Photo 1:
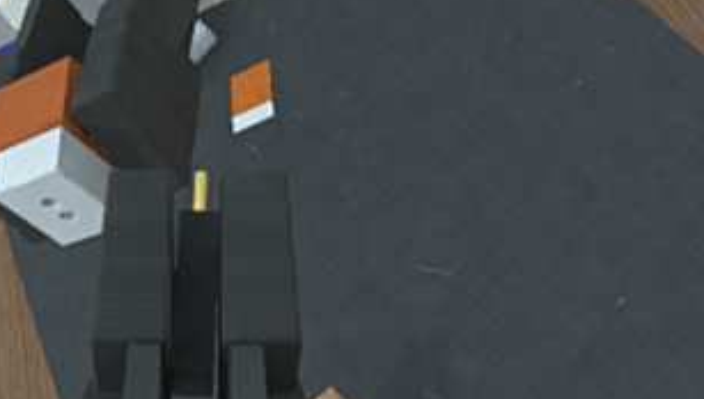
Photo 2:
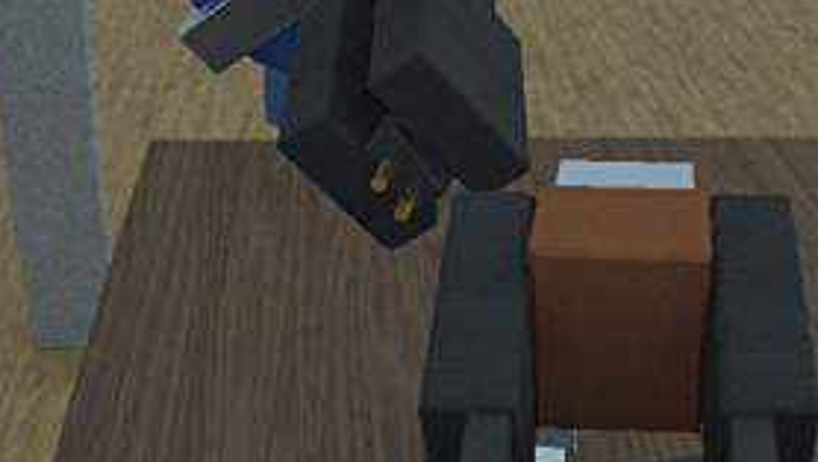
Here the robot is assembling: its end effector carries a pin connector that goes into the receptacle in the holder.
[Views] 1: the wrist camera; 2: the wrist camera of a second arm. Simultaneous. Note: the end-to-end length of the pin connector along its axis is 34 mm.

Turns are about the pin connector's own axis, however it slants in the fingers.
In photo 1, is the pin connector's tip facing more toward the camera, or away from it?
away
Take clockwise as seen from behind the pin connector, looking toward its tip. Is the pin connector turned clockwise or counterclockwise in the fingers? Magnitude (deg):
0.0°
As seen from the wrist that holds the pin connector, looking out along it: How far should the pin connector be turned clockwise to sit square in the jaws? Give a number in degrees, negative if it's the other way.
0.0
